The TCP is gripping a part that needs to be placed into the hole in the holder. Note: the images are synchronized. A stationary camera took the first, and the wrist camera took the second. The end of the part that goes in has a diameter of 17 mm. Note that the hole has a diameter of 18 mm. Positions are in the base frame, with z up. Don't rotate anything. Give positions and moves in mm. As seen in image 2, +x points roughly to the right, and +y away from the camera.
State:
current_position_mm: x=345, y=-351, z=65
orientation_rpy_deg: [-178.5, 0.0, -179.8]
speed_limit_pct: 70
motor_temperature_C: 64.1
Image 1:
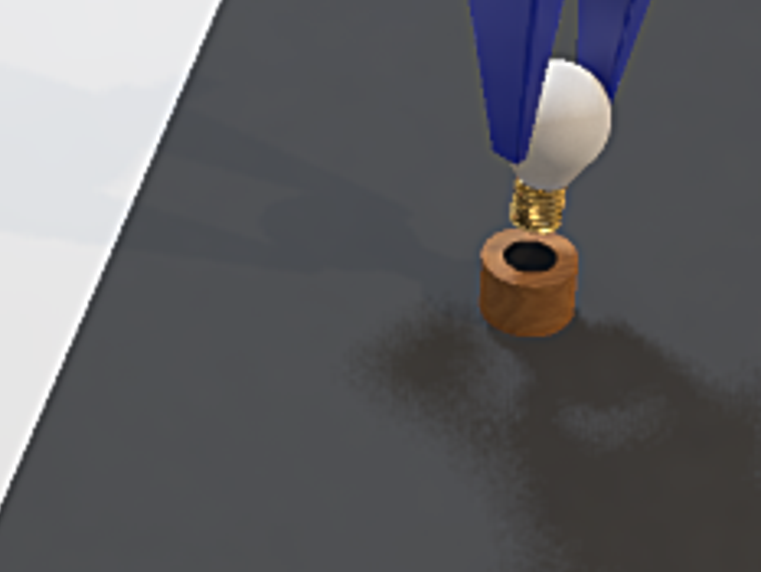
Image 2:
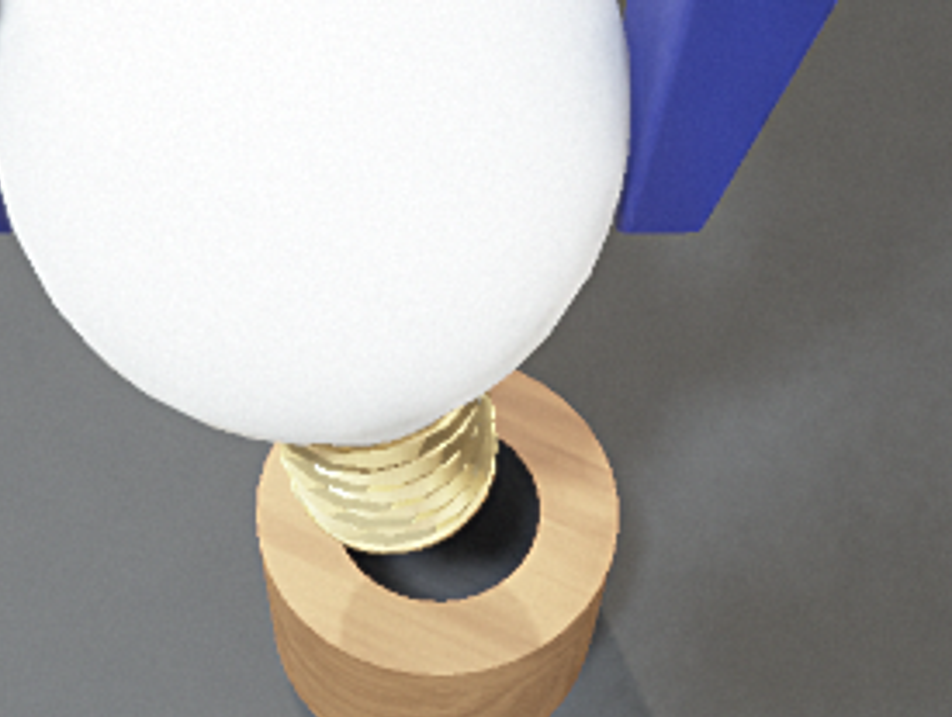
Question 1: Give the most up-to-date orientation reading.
[-178.5, 0.0, -179.8]
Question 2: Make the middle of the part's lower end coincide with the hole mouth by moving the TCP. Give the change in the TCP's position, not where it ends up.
x=4, y=2, z=-11
